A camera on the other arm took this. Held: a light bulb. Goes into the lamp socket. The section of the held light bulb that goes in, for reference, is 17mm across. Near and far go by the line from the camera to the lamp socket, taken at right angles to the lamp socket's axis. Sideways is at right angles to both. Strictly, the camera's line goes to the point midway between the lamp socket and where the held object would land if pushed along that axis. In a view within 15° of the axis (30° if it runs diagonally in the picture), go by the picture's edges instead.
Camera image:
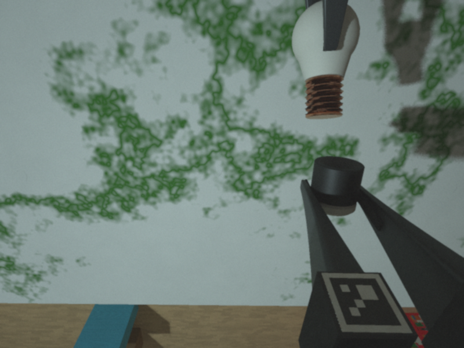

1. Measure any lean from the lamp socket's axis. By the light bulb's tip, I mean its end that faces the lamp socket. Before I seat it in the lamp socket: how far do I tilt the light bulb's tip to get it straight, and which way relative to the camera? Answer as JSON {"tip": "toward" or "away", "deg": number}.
{"tip": "away", "deg": 14}
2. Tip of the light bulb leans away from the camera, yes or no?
No
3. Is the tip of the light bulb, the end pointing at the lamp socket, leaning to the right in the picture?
Yes
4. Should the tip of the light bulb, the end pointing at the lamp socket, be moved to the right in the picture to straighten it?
No
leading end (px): [323, 117]
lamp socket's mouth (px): [338, 162]
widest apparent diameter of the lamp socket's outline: 41 px
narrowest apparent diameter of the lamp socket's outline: 11 px
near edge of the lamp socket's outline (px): [338, 168]
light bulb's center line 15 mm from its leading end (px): [323, 83]
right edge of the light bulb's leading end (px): [341, 116]
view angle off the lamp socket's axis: 74°
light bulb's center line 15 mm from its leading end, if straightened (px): [328, 82]
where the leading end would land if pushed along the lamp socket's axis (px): [317, 160]
